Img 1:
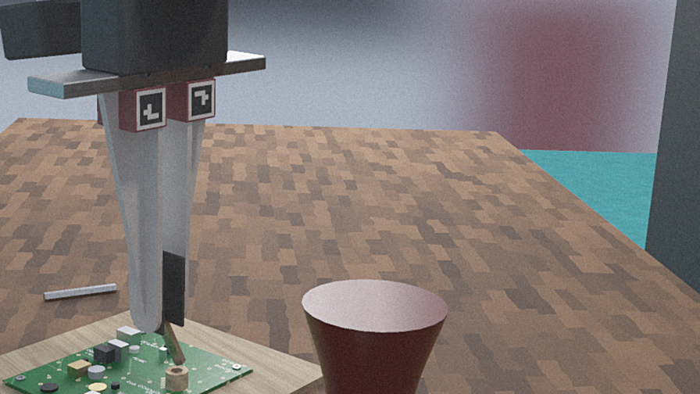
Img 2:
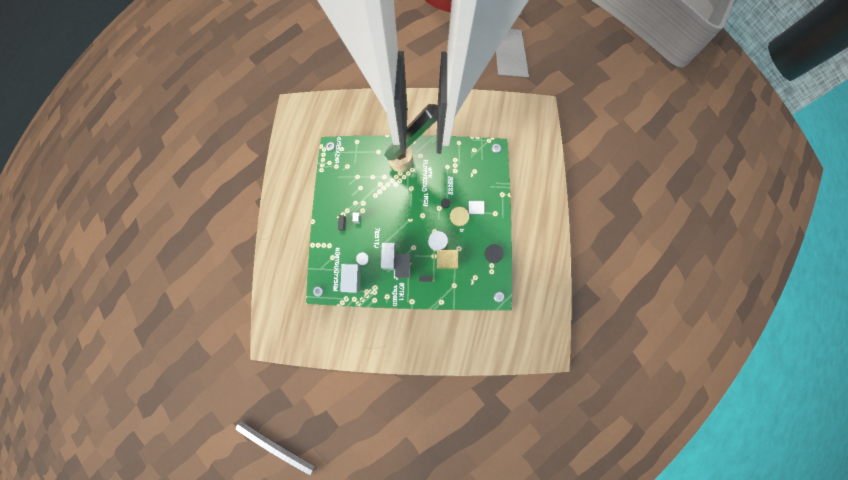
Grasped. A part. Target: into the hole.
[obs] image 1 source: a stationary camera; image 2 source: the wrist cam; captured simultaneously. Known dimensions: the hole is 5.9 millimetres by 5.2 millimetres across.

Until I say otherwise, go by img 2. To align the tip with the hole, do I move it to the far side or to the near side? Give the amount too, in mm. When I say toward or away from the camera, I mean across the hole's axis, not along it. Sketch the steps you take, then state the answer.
Img 2: tip at (390, 154), hole at (399, 153)
Img 1: tip at (180, 362), hole at (176, 370)
Let g be the gap along the axis, d the offset away from img 2's camera, and s the offset to the right in img 2
s ≈ -3.9 mm
In img 2 it looks 0.3 mm out along the axis: 0.41 g + 0.91 d + 0.03 s = 0.3
In img 1 it looks 3.6 mm out along the axis: 0.91 g - 0.21 d - 0.36 s = 3.6
Solving: g = 2.3 mm, d = -0.6 mm
=> 0.6 mm to the far side
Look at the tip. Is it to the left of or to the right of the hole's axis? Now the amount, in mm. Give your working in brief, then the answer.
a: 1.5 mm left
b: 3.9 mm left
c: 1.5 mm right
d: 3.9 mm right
Tip at (390, 154), hole at (399, 153)
Gap along the axis ≈ 2.3 mm
Pushed straight in, it lands at (391, 157)
Its miss has a component of 9.5 px left
Scale that way ≈ 2.45 px/mm
Offset = 9.5 / 2.45 = 3.9 mm
=> b
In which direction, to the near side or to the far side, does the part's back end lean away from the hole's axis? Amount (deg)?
8° to the near side
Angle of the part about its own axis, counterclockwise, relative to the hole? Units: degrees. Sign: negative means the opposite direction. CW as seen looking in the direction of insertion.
-20
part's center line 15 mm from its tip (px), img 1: (169, 337)
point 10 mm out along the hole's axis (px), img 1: (177, 349)
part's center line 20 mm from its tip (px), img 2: (408, 136)
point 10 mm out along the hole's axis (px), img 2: (397, 143)
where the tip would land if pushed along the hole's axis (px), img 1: (180, 366)
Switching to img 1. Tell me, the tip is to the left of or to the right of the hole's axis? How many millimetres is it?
1.4 mm right
